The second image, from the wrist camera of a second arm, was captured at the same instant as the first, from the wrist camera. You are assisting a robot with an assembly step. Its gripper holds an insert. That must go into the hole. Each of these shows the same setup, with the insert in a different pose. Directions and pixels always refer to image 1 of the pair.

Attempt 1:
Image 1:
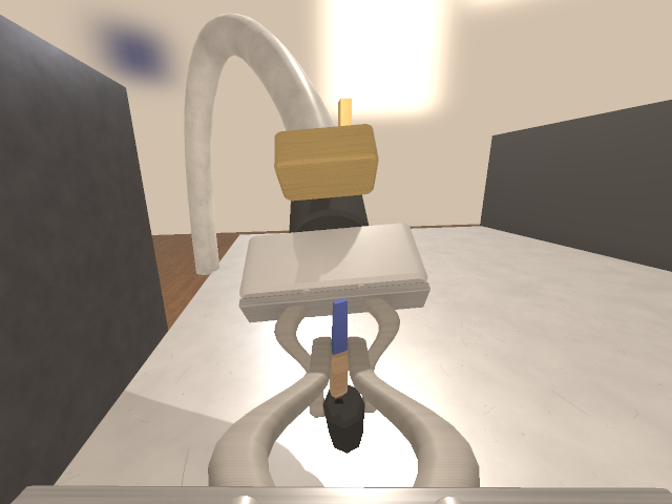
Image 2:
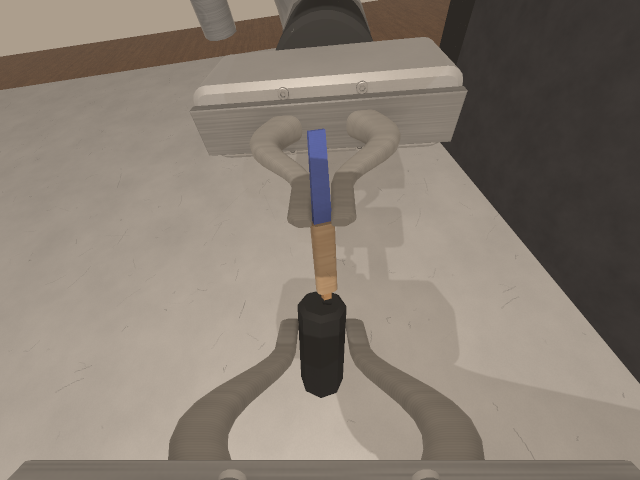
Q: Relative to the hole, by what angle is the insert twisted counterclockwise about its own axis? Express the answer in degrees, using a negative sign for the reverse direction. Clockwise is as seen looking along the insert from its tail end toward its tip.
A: 21
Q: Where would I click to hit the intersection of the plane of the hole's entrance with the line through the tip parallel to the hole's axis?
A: [338, 398]

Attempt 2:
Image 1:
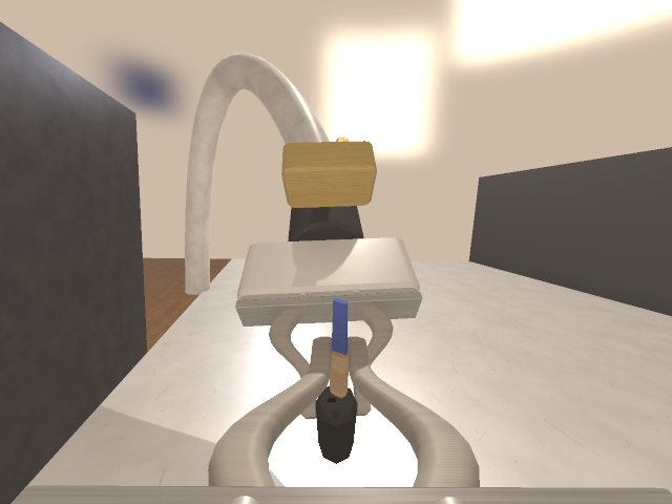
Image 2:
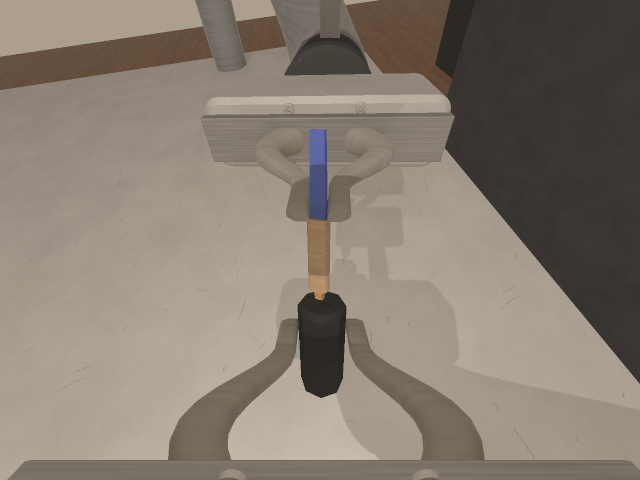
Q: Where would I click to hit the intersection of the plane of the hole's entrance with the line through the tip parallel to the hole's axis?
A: [338, 398]

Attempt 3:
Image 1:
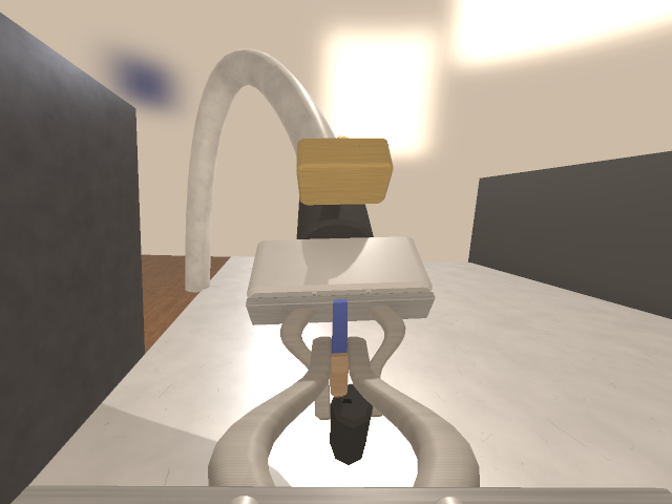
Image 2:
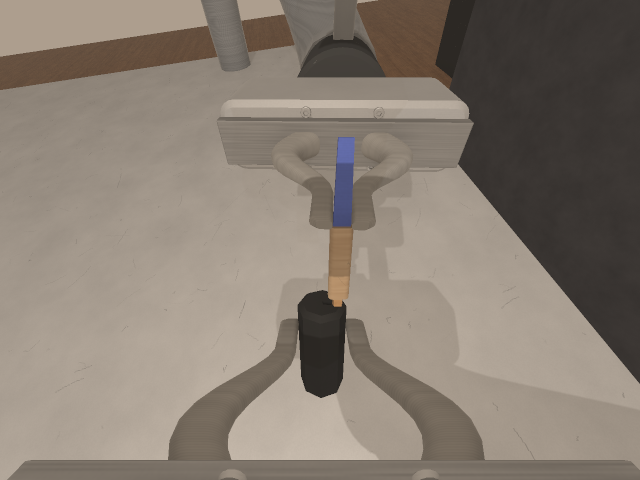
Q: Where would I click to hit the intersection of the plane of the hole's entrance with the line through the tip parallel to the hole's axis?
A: [338, 396]

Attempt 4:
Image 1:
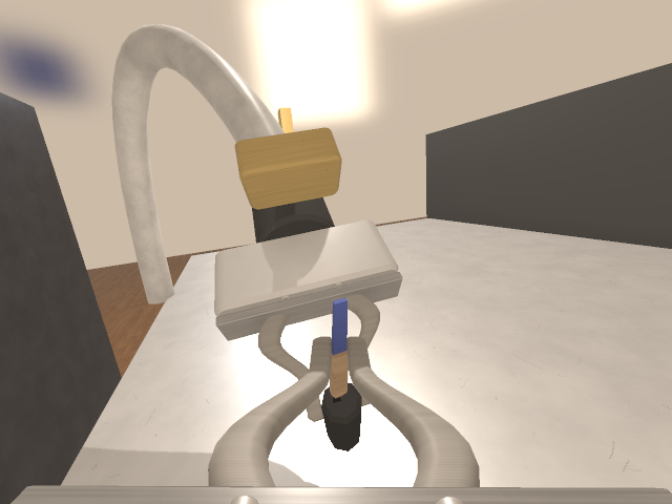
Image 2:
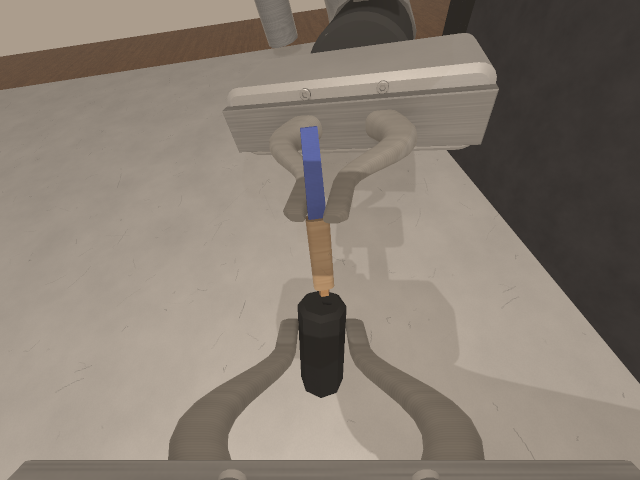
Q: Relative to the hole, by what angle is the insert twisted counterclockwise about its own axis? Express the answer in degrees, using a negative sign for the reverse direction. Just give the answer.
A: 11
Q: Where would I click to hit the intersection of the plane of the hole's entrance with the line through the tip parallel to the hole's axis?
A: [338, 399]
